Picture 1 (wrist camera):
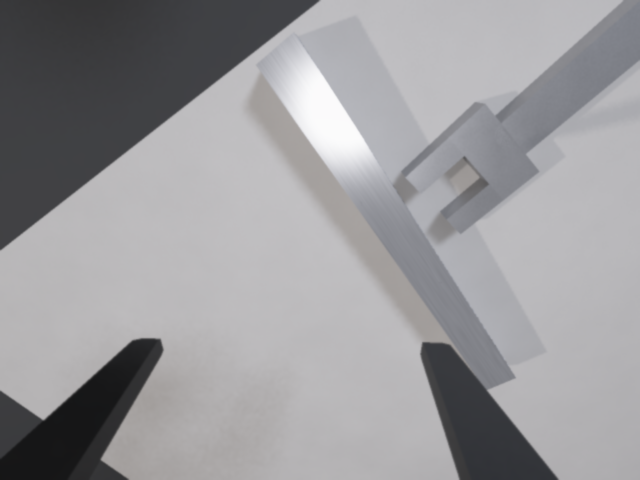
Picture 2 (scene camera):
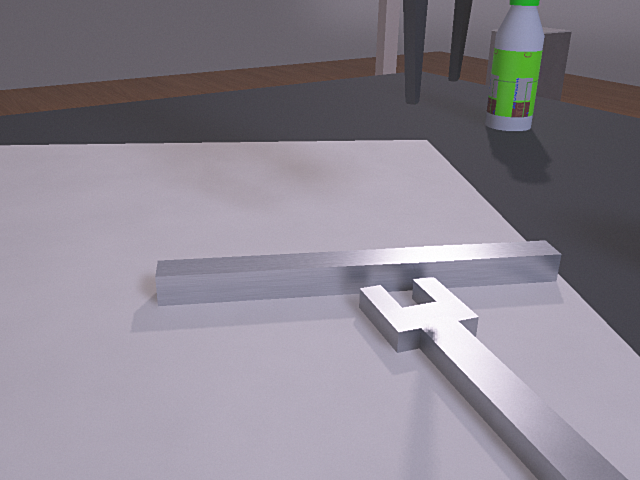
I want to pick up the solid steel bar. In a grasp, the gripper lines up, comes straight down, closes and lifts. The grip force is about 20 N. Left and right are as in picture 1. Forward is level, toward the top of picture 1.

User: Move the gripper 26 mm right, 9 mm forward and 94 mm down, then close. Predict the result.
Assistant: It swings in the fingers, since they grip too far from its center of mass.

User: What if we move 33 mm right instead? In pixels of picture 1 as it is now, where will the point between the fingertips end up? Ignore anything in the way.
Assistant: (410, 348)

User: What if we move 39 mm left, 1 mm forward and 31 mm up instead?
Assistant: (74, 451)

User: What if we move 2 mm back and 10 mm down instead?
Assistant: (294, 329)

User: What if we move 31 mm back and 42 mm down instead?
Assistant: (303, 331)

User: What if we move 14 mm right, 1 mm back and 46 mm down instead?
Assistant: (337, 265)

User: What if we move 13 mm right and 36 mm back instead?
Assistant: (335, 434)

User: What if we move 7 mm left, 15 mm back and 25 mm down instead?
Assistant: (279, 326)

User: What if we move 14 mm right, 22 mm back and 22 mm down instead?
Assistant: (338, 348)
